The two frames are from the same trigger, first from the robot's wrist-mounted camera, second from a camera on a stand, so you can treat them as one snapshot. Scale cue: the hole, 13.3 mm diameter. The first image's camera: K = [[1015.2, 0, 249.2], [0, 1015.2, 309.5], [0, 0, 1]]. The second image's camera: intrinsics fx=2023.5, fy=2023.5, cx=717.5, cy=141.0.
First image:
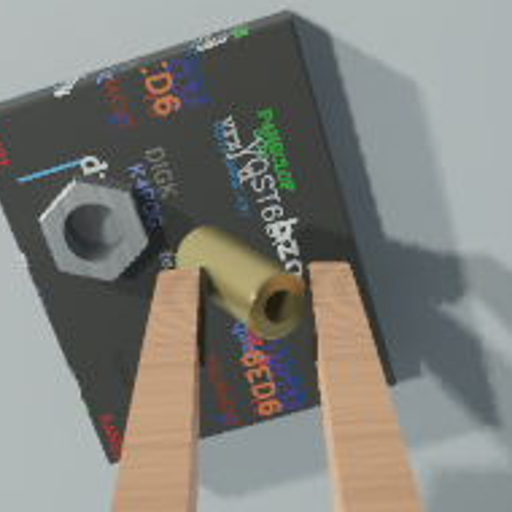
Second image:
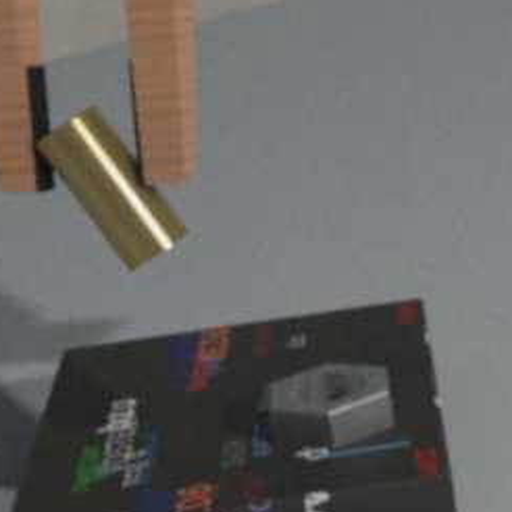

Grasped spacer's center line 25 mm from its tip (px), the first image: [274, 302]
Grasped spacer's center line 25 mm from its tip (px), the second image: [71, 132]
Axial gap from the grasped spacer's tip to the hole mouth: 28 mm

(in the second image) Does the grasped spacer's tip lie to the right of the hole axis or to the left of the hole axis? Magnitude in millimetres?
Left, 25 mm

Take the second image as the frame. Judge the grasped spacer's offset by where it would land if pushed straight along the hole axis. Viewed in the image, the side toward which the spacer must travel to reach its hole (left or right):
Right
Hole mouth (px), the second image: [328, 387]
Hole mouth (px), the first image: [93, 232]
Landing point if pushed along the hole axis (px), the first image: [208, 212]
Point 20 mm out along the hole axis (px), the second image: [312, 281]
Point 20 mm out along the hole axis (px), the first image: [80, 264]

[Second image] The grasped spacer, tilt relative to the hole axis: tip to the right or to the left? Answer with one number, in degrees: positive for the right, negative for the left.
26

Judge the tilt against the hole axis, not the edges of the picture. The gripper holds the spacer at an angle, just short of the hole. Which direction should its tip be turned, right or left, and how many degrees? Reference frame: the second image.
Left, 26 degrees

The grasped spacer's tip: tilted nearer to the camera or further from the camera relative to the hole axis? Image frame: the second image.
Nearer

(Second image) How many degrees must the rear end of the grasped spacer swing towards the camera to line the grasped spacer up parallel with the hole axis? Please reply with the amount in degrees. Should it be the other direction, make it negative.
13
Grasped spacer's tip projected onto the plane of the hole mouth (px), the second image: [185, 402]
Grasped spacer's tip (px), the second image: [159, 251]
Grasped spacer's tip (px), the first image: [205, 256]

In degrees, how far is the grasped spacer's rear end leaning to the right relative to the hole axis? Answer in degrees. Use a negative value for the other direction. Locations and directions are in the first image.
28

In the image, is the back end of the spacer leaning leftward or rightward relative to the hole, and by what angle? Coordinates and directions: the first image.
Rightward, 28°
